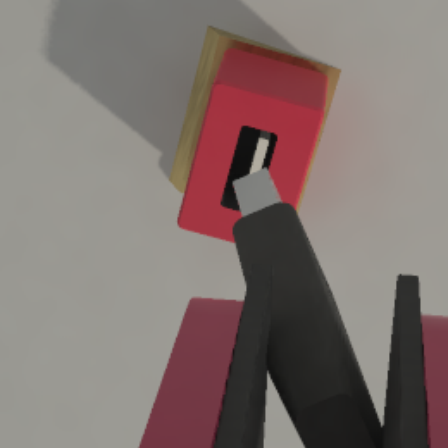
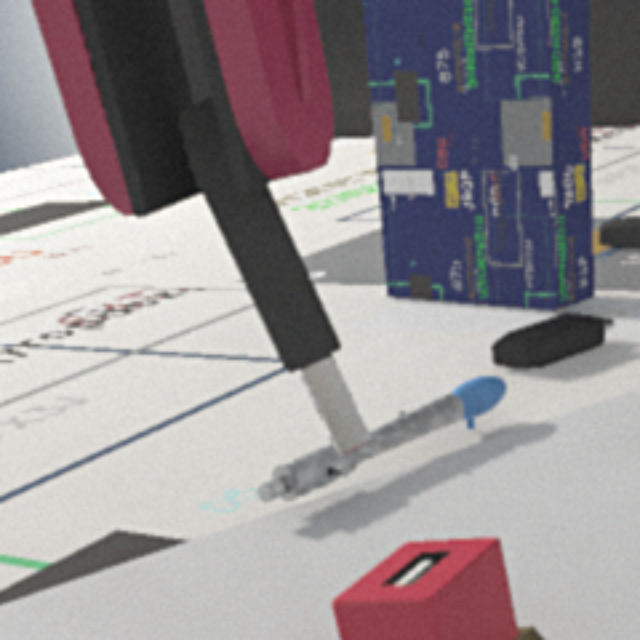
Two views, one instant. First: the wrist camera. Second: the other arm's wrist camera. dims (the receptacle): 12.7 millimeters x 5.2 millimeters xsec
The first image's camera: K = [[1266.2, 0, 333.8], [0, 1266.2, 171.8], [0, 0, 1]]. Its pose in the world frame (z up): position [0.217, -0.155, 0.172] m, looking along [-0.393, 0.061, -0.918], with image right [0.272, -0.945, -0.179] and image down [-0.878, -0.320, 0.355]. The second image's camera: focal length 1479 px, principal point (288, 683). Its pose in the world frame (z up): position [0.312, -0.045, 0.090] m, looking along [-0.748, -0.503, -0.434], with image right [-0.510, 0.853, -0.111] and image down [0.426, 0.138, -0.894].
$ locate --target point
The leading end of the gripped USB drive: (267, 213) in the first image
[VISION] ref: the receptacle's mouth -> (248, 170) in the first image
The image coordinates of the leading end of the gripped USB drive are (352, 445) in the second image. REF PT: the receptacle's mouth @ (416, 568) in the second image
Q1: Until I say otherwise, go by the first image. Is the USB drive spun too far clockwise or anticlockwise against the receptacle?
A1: anticlockwise
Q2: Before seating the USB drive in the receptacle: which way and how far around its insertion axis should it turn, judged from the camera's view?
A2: clockwise 36°
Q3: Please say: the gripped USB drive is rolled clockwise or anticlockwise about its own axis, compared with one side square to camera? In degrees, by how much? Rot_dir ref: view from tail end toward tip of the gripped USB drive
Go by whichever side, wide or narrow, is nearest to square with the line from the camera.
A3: Anticlockwise, 6°
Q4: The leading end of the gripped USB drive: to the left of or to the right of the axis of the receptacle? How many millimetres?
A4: Right, 3.5 mm
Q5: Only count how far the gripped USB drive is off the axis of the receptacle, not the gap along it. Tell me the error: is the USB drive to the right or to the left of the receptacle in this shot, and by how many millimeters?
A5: To the right, 3.5 millimeters
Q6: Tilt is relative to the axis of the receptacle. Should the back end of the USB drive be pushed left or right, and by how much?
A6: Left, 14°
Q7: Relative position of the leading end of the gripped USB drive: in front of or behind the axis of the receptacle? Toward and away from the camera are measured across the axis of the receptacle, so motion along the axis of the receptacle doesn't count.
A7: In front
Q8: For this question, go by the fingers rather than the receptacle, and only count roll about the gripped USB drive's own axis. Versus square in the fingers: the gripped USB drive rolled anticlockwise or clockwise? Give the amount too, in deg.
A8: Anticlockwise, 24°
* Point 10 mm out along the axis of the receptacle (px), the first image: (241, 201)
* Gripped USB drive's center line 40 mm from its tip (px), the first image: (330, 410)
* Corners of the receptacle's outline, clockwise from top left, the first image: (241, 124), (278, 134), (255, 215), (219, 206)
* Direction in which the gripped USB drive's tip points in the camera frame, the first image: [-0.19, -0.44, 0.88]
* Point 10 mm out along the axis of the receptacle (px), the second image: (401, 498)
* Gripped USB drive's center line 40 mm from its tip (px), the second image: (217, 153)
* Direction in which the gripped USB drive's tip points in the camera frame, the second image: [0.43, 0.87, 0.22]
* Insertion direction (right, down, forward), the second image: [0.23, 0.90, 0.36]
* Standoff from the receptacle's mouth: 18.8 mm
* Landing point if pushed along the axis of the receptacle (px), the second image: (383, 578)
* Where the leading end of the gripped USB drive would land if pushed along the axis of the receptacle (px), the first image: (279, 154)
